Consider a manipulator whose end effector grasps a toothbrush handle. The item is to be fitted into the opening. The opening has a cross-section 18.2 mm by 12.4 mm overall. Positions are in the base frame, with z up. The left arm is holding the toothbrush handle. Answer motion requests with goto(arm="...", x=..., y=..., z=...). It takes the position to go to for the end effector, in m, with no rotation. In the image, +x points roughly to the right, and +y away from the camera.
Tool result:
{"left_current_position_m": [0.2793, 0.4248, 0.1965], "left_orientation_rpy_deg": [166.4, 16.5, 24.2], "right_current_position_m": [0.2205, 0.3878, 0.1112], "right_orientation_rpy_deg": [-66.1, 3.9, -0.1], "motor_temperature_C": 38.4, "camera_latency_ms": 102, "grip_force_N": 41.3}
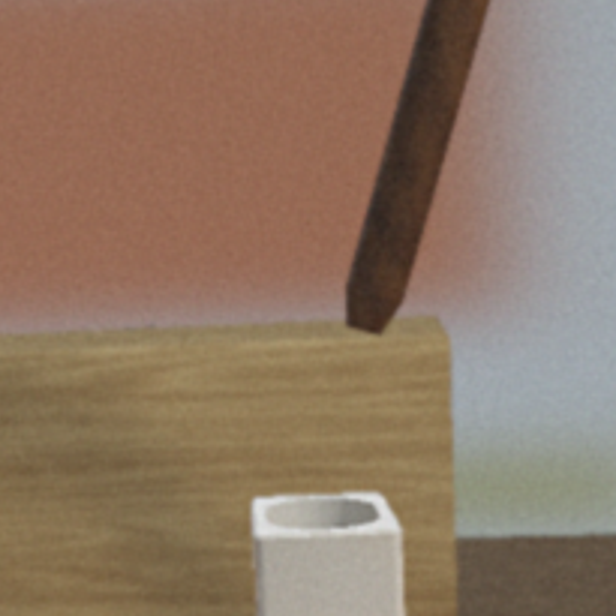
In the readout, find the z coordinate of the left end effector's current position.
0.1965
